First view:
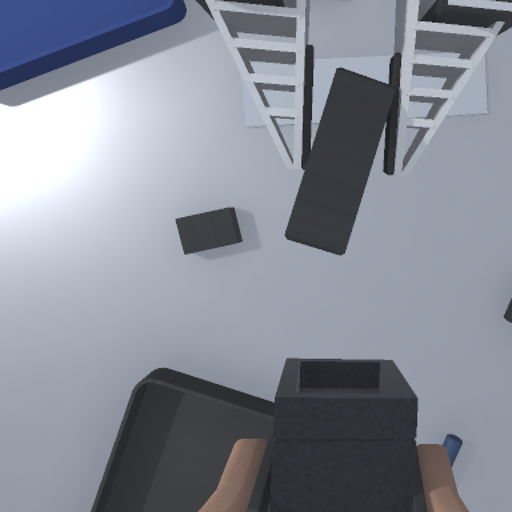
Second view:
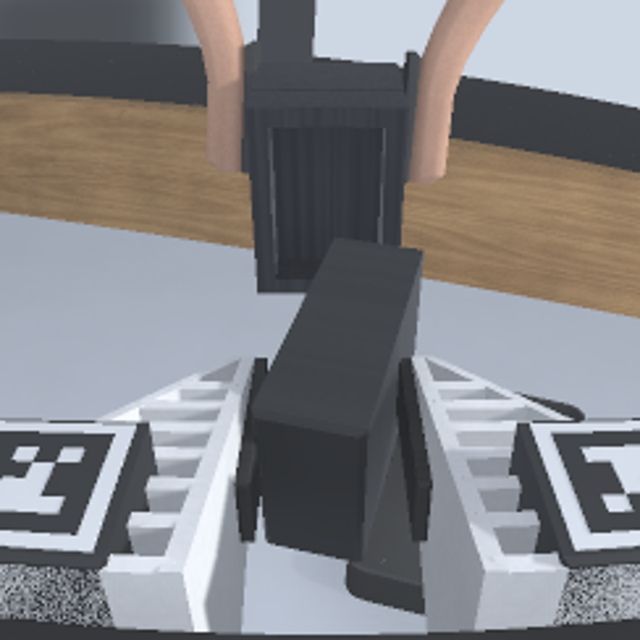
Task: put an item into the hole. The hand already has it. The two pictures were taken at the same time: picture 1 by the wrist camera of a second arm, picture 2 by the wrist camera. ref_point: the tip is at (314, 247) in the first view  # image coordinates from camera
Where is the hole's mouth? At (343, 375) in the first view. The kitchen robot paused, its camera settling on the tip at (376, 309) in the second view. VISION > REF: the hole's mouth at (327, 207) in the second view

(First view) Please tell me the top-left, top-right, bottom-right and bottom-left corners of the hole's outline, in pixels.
(300, 361), (380, 362), (396, 393), (295, 392)
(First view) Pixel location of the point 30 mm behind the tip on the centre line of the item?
(354, 119)
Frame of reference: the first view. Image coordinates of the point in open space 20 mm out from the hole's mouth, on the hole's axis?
(347, 285)
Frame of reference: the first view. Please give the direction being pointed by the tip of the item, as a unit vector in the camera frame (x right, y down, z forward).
[-0.29, 0.96, -0.03]
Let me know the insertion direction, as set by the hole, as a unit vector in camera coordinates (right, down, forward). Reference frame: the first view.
[-0.04, 1.00, 0.00]
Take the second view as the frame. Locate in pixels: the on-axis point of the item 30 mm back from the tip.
(324, 455)
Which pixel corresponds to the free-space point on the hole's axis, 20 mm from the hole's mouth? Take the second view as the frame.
(326, 271)
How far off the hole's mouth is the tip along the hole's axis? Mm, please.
28.1 mm
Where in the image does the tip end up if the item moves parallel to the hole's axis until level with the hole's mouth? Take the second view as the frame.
(369, 214)
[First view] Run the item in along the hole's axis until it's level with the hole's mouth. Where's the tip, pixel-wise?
(309, 373)
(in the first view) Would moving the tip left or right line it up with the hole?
Right
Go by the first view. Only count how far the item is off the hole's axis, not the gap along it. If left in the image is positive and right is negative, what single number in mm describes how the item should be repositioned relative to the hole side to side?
-7.6 mm
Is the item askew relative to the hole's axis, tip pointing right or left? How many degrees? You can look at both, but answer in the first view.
Left, 14.7°
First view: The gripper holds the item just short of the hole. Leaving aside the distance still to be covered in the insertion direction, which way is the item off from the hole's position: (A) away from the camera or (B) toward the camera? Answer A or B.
A
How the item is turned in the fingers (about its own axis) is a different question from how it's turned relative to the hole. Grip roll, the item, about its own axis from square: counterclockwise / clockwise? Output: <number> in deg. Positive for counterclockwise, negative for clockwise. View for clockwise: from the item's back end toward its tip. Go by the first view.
-0.1
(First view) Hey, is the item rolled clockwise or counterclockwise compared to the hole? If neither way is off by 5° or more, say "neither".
neither
